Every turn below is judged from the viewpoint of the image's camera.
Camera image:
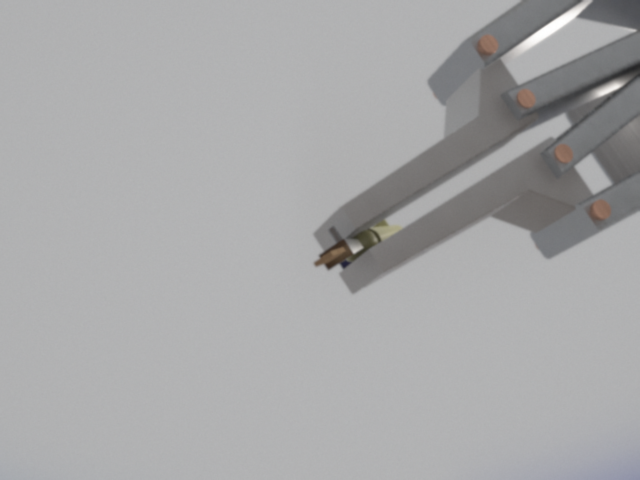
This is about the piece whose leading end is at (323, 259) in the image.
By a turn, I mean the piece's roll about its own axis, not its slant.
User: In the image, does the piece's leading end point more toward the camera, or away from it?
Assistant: toward
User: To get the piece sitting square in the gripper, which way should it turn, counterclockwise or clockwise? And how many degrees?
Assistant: counterclockwise, 0.8°
